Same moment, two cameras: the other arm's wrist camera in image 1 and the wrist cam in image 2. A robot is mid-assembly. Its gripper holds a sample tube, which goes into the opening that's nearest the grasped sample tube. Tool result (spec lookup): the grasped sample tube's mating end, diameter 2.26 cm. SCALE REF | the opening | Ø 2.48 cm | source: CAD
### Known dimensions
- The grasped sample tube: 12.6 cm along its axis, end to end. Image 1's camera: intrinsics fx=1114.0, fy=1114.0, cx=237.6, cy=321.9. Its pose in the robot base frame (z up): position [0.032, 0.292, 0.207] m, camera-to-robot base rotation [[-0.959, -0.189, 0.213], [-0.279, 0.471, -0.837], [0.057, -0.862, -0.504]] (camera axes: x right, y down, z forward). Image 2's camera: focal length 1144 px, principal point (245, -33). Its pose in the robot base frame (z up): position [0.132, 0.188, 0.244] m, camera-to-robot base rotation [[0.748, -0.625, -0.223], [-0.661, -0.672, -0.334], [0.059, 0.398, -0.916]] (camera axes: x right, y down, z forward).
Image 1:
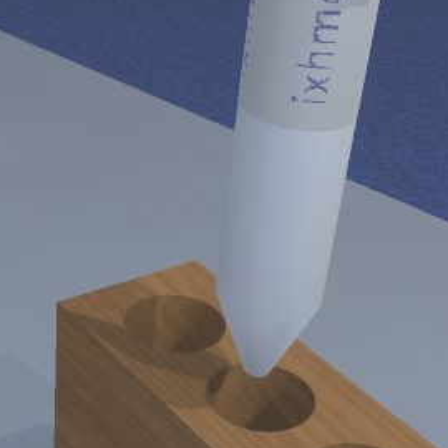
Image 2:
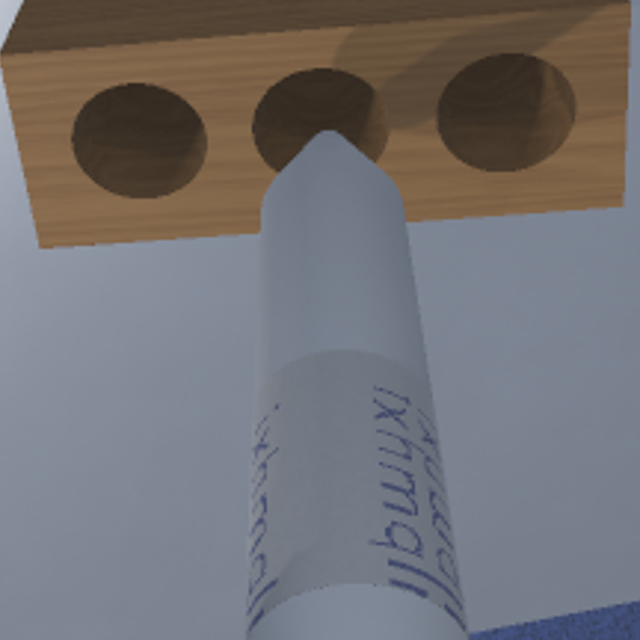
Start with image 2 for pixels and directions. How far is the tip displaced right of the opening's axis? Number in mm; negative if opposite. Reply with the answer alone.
1.1

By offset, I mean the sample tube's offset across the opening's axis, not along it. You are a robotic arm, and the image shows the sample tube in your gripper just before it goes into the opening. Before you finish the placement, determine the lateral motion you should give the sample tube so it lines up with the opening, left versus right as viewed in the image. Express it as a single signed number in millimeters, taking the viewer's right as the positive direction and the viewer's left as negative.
-1.1 mm

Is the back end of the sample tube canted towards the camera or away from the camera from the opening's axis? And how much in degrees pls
0 deg

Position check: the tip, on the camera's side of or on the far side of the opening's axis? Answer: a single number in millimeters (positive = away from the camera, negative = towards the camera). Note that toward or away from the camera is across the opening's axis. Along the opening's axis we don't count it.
-1.3

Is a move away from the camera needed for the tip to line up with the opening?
yes

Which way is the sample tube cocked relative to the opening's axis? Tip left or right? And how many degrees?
right, 1 deg
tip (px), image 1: (256, 369)
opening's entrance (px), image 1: (260, 396)
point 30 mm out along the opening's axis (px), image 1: (277, 282)
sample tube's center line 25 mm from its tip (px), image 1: (271, 273)
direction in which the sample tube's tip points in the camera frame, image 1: [-0.12, 0.82, 0.56]
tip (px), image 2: (328, 144)
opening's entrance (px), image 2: (321, 128)
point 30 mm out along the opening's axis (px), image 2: (328, 231)
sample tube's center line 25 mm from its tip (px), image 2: (333, 232)
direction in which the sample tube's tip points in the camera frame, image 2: [0.04, -0.41, 0.91]
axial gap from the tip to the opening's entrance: 7.2 mm
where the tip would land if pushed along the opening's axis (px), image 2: (326, 122)
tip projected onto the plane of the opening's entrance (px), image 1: (252, 395)
